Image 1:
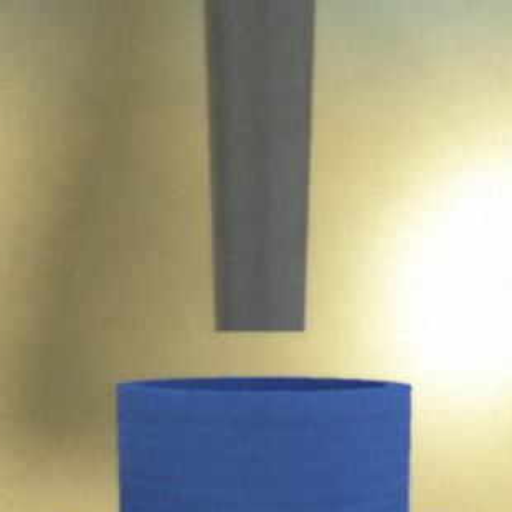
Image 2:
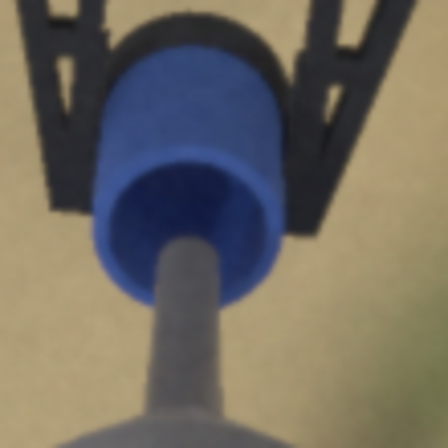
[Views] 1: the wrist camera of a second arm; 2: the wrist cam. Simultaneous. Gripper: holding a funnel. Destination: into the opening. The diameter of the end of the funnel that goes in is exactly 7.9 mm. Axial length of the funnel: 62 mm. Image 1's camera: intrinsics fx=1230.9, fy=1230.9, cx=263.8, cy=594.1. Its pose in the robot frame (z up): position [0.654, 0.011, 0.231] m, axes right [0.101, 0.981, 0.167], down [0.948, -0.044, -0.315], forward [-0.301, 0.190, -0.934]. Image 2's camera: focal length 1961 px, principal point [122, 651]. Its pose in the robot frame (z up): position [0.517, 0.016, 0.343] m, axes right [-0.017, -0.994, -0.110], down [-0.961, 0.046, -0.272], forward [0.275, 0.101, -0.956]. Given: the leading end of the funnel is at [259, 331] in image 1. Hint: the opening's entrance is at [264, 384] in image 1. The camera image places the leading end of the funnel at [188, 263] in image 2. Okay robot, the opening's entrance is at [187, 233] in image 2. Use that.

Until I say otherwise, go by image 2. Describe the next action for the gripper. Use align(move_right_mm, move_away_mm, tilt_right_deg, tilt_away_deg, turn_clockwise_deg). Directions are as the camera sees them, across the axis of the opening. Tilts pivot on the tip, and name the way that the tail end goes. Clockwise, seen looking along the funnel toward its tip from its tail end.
align(-0.2, -1.5, 0, 0, 0)
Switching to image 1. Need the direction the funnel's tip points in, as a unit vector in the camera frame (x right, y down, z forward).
[0.00, 0.97, 0.22]
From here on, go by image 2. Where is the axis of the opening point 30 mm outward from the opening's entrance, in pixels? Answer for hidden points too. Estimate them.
[181, 402]
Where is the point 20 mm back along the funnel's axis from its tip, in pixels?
[184, 375]
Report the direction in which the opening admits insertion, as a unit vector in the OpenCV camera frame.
[0.04, -0.68, 0.73]
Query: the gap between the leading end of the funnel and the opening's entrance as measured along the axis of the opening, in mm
3.5
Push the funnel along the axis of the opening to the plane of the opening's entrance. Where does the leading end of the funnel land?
[188, 246]
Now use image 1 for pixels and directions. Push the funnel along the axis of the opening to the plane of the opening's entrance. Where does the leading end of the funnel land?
[259, 382]
